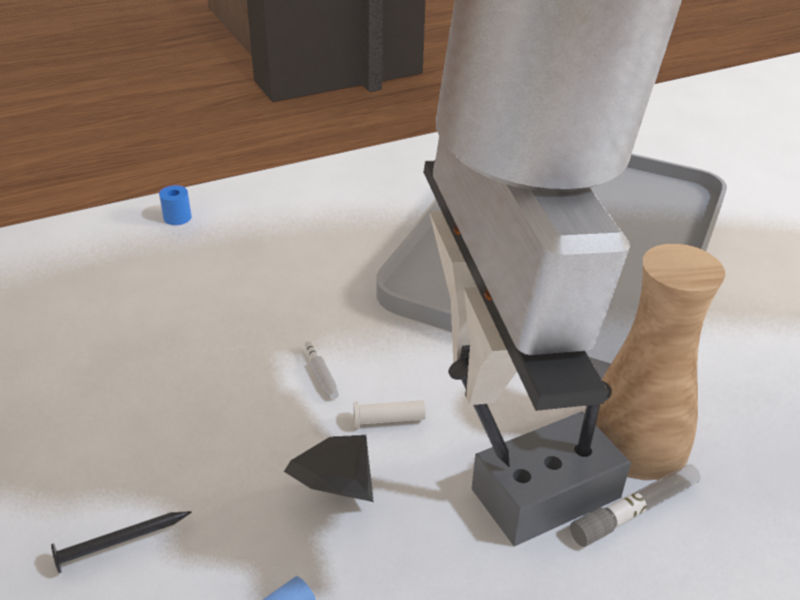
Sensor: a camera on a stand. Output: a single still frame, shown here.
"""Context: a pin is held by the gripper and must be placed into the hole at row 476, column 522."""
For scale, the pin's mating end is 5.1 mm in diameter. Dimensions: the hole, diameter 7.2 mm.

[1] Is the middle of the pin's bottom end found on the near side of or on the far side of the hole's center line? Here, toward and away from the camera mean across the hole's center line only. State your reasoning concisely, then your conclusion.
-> Leading end at (508, 466), hole at (522, 476)
Gap along the axis ≈ 2.5 mm
Pushed straight in, it lands at (508, 470)
Its miss has a component of 2.9 px to the far side
Scale that way ≈ 1.98 px/mm
Offset = 2.9 / 1.98 = 1.5 mm
=> far side
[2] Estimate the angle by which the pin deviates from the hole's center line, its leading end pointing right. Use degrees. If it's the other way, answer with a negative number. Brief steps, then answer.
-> Leading end at (508, 466)
50 mm back along its center line: (464, 369)
If it were straight, that would be at (522, 371)
The difference has a component of 58.6 px left
At about 2.85 px/mm, that's 58.6 / 2.85 = 20.6 mm
Its tail end leans asin(20.6 / 50) = 24° that way, so its leading end points right
=> 24
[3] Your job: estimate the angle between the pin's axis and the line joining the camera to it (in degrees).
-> 48
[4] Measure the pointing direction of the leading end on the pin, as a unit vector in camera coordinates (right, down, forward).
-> [0.38, 0.78, 0.49]
